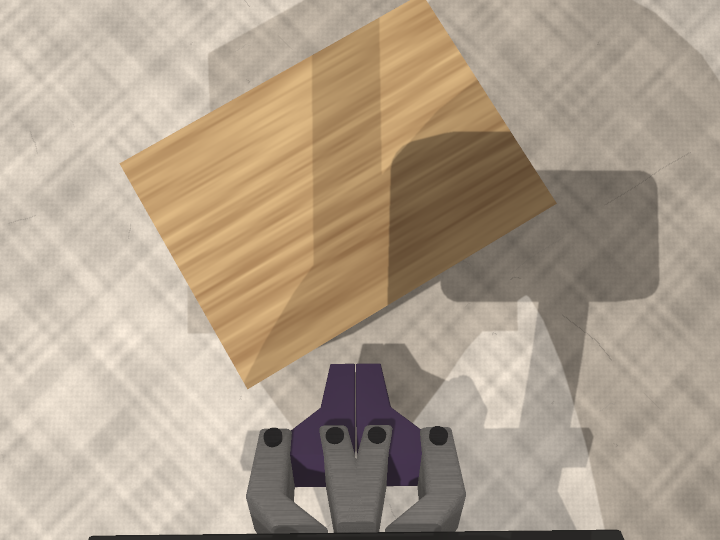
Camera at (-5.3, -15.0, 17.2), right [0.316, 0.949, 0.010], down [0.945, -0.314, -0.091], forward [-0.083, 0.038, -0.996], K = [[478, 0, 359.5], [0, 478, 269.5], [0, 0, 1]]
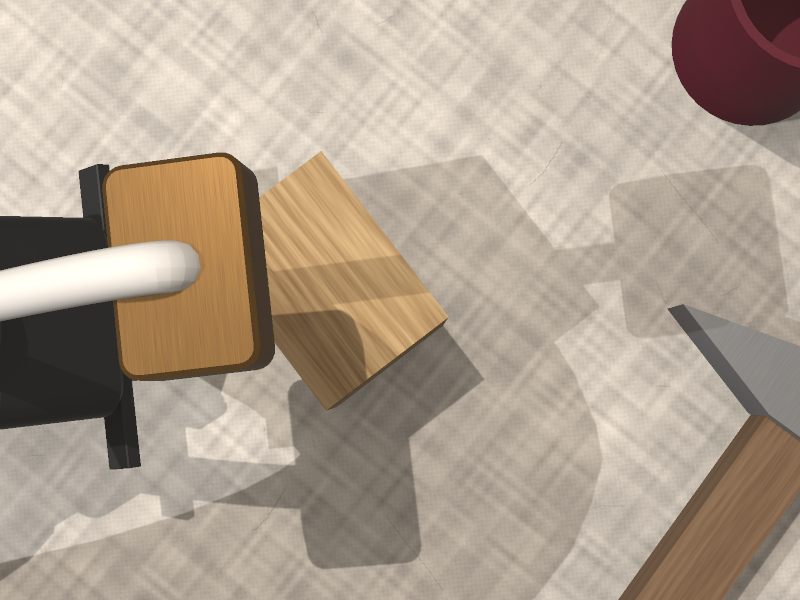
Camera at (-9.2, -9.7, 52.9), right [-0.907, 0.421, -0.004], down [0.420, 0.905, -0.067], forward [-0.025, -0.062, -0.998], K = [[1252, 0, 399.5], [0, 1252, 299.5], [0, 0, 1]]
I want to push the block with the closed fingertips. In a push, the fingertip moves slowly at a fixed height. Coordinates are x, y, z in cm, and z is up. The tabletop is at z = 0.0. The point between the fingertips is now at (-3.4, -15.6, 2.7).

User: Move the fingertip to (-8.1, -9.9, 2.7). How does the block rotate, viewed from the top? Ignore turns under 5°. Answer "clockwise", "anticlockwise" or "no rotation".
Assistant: anticlockwise

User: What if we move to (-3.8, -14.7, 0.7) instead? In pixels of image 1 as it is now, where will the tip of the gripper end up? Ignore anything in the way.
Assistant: (377, 352)

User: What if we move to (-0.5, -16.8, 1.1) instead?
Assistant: (346, 472)

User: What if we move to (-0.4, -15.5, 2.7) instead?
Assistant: (389, 478)

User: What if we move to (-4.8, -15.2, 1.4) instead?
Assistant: (352, 330)

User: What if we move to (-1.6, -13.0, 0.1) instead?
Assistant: (439, 396)

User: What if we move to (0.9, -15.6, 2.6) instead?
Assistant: (401, 520)

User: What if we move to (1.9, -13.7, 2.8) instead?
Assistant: (474, 534)
